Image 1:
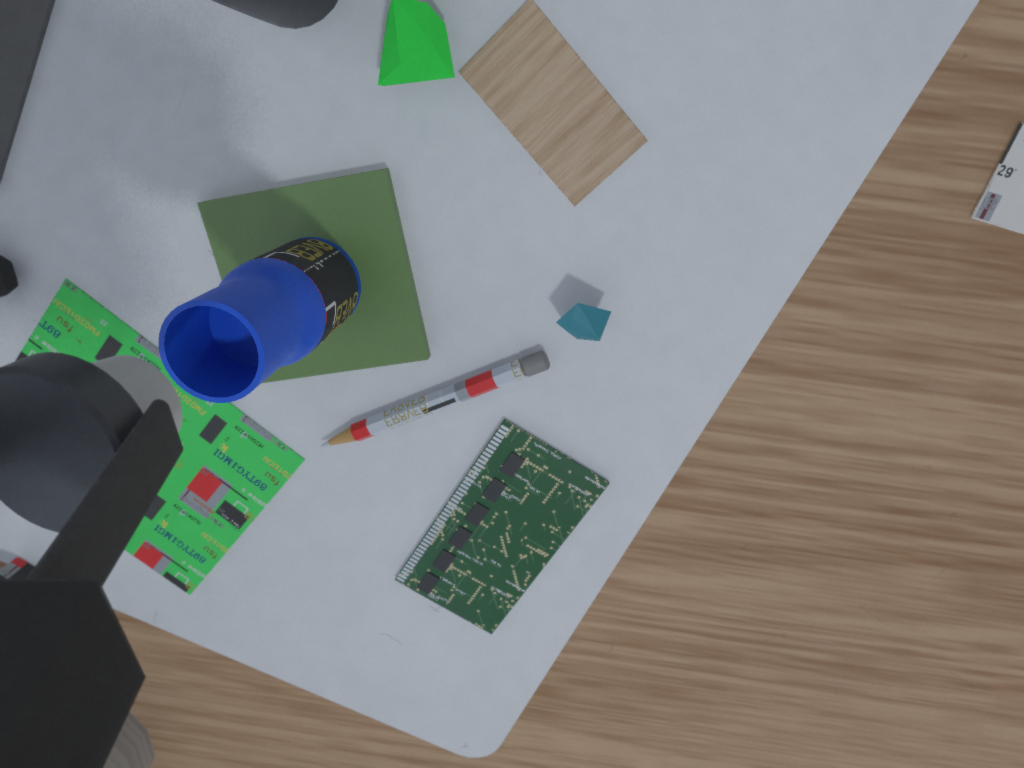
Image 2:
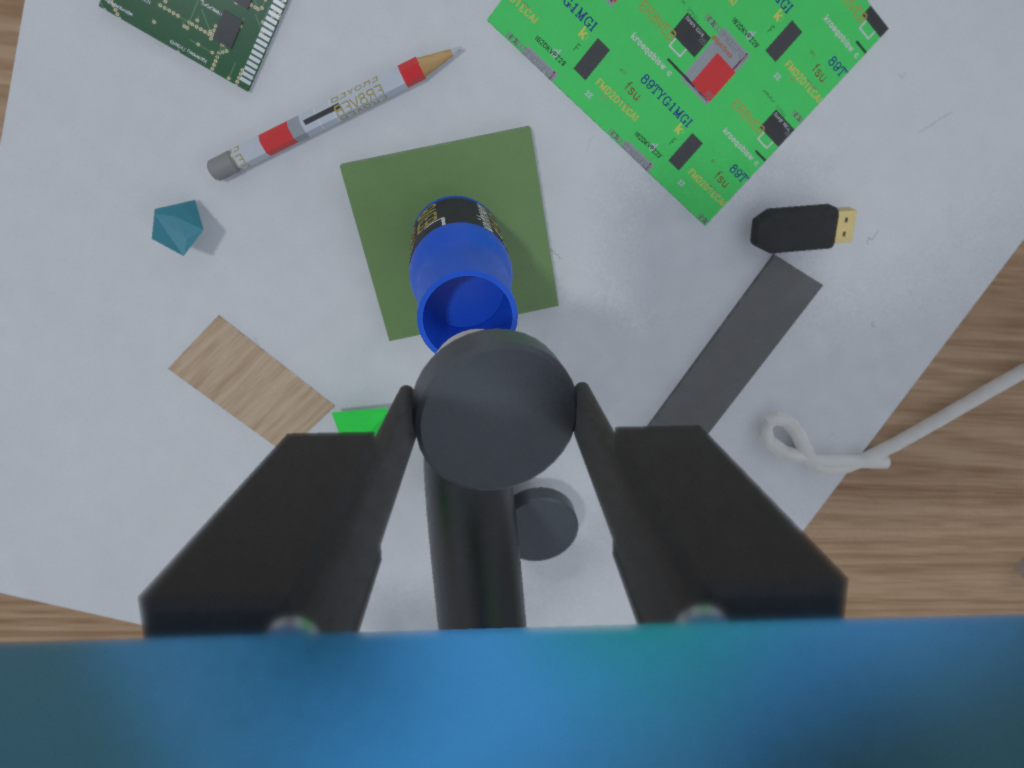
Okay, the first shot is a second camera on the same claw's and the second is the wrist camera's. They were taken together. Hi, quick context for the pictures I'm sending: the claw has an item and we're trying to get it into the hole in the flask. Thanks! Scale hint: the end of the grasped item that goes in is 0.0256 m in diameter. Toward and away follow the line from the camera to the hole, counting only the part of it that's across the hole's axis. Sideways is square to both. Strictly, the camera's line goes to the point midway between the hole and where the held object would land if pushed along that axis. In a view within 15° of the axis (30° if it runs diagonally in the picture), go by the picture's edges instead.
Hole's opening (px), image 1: (211, 352)
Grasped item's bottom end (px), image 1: (136, 402)
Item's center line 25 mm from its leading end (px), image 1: (46, 453)
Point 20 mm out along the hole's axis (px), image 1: (171, 378)
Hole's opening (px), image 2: (467, 318)
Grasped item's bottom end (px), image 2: (475, 371)
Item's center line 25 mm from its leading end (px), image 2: (498, 419)
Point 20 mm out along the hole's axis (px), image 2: (472, 347)
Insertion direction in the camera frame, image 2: [-0.11, -0.45, 0.89]
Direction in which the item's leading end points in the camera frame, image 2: [-0.24, -0.42, 0.87]
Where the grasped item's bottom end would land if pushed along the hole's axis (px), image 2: (467, 318)
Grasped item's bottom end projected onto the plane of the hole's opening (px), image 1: (211, 352)
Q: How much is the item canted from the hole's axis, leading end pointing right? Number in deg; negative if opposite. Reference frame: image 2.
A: -8
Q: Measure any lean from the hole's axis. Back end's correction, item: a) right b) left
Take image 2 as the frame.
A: b
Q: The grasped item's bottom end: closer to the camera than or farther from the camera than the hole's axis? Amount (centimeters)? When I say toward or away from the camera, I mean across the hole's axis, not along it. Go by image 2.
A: 0.00 cm
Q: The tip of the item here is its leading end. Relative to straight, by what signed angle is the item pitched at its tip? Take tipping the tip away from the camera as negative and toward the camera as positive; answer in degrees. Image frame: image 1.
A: +7°
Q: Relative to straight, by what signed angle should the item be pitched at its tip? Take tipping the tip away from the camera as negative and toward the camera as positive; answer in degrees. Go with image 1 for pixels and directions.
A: -7°
